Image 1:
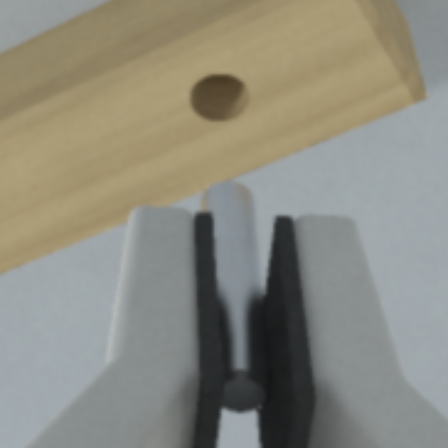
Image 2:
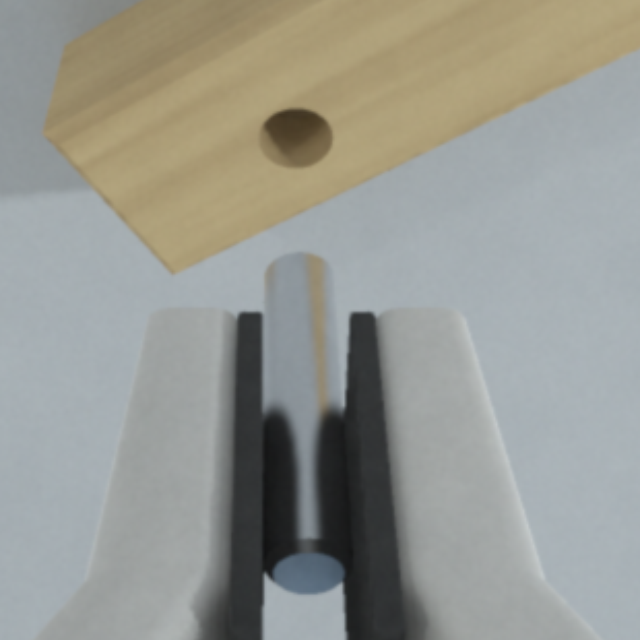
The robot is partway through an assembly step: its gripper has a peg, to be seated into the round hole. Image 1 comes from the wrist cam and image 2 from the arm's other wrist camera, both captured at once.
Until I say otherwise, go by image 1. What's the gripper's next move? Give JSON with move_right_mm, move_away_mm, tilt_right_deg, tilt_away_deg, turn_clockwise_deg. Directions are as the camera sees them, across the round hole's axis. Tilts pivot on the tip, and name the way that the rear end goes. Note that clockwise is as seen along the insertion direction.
{"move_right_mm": -0.1, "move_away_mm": 0.2, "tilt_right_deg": 0, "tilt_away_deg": 0, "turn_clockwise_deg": 0}
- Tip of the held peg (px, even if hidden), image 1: (227, 198)
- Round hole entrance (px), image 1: (219, 98)
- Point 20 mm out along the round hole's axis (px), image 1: (226, 204)
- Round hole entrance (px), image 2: (295, 138)
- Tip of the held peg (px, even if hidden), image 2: (298, 273)
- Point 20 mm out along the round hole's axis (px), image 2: (299, 277)
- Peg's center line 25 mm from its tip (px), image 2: (306, 519)
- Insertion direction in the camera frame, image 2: [0.00, -0.60, 0.80]
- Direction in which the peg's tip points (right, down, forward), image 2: [0.00, -0.61, 0.80]
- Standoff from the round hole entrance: 19.3 mm
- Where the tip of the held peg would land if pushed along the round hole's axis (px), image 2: (295, 140)
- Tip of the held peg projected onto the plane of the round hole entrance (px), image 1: (220, 96)
